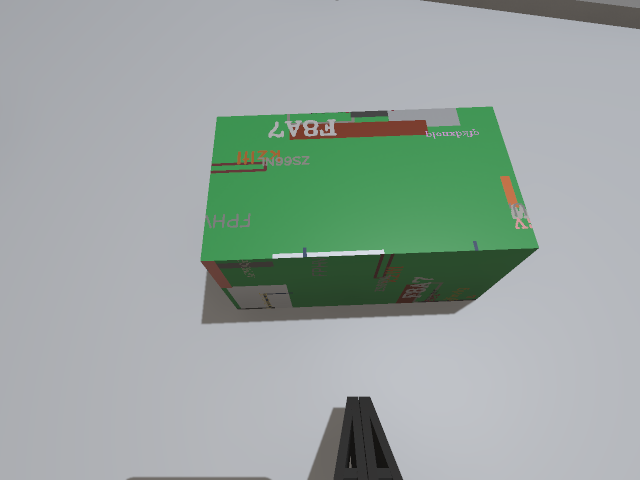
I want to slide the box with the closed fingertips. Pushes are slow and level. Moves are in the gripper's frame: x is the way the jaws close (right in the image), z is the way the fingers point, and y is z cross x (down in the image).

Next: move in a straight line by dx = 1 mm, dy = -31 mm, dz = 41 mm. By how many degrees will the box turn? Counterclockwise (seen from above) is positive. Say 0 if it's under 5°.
0
